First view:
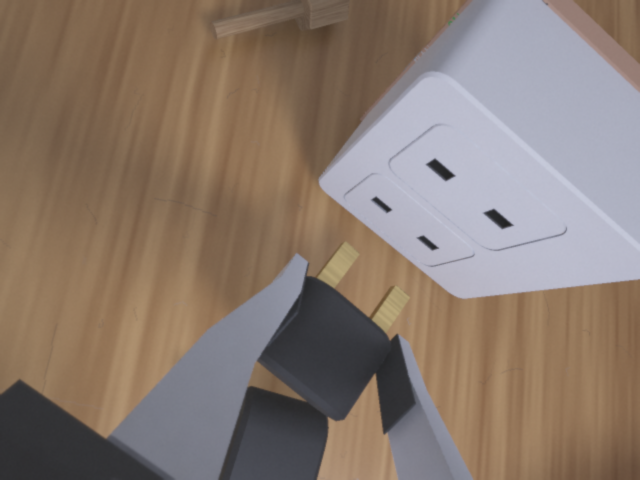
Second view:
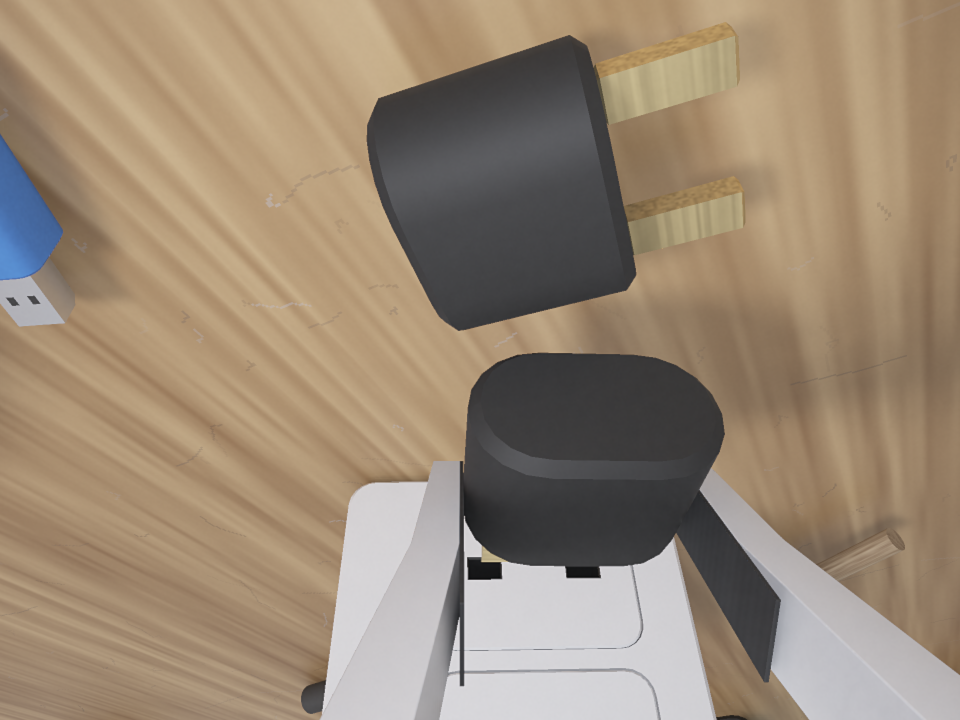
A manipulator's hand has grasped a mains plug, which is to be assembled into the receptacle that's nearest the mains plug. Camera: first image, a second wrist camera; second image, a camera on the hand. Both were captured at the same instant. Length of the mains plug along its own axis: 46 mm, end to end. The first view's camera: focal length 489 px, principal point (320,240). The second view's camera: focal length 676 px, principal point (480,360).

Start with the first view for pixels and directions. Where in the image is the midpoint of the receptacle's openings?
(404,224)
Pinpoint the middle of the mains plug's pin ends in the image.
(376,269)
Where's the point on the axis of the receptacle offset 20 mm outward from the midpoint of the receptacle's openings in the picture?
(375,268)
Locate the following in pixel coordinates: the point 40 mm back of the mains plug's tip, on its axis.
(302,371)
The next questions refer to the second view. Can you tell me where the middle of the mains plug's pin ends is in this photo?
(555,553)
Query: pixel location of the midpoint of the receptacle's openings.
(533,567)
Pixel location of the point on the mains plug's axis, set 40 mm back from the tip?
(591,427)
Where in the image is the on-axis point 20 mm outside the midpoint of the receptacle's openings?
(540,523)
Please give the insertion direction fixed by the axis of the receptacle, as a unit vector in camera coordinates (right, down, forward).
[-0.01, 0.68, 0.74]
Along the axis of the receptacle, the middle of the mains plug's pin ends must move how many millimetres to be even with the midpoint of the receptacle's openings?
23 mm
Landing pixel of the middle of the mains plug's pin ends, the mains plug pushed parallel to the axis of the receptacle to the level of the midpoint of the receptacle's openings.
(545,604)
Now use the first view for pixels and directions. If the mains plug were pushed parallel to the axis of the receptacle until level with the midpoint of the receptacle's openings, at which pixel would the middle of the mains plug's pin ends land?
(411,215)
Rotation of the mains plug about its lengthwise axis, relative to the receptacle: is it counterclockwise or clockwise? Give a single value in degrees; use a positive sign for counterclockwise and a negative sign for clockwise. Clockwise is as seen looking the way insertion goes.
0
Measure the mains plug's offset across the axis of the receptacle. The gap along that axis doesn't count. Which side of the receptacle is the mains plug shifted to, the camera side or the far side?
The camera side, 9 mm.
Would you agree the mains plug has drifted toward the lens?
Yes
